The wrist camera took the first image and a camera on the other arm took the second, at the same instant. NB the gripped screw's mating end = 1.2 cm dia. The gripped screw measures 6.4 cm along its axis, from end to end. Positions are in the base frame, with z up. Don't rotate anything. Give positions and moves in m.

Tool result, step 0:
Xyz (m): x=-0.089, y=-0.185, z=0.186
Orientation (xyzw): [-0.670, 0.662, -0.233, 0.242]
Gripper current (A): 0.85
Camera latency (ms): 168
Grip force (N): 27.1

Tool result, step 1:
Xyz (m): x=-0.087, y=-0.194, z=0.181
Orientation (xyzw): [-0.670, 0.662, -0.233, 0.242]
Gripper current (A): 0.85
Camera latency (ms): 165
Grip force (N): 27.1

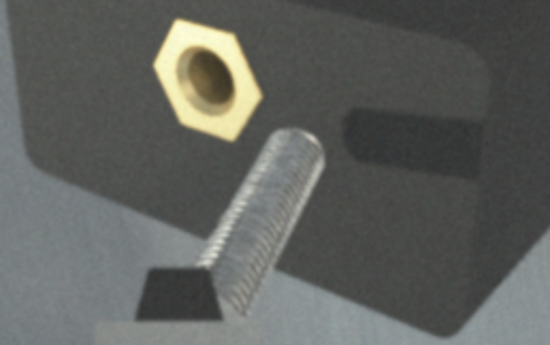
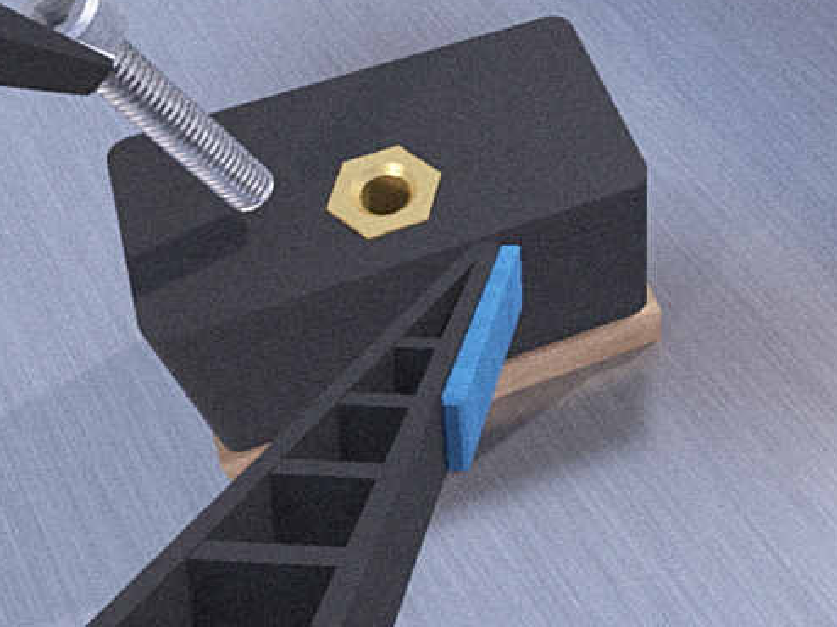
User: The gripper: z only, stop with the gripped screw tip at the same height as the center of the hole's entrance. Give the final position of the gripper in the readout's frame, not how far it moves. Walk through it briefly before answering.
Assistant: Now at x=-0.087, y=-0.194, z=0.181
Move by x=0.000, y=0.000, z=-0.008
x: -0.087 + 0.000 = -0.087
y: -0.194 + 0.000 = -0.194
z: 0.181 - 0.008 = 0.173
Answer: x=-0.087, y=-0.194, z=0.173
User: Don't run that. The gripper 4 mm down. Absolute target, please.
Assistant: x=-0.087, y=-0.194, z=0.177
